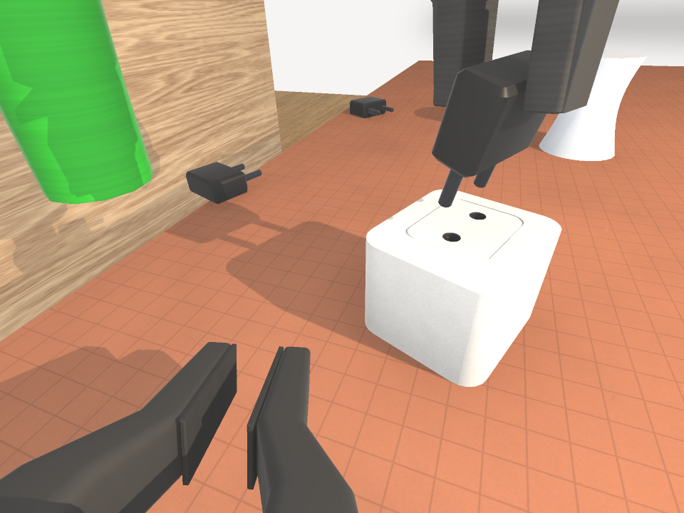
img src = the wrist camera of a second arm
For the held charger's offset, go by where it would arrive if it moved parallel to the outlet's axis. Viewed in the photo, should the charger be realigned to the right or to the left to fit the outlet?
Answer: Right
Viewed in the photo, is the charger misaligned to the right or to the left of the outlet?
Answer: Left
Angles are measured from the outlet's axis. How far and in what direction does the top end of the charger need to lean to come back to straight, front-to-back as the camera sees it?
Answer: 10° away from the camera
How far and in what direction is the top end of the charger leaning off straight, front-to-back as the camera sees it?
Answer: 10° toward the camera
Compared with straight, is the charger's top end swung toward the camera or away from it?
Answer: The top end is swung toward the camera.
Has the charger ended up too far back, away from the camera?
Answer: Yes
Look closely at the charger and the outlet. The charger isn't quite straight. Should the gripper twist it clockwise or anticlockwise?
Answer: anticlockwise
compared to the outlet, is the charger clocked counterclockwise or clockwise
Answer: clockwise
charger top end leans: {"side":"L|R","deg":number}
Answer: {"side":"R","deg":11}
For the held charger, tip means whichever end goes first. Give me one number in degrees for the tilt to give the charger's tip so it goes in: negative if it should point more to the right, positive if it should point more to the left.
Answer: -11°
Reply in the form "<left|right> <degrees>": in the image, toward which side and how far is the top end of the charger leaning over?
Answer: right 11
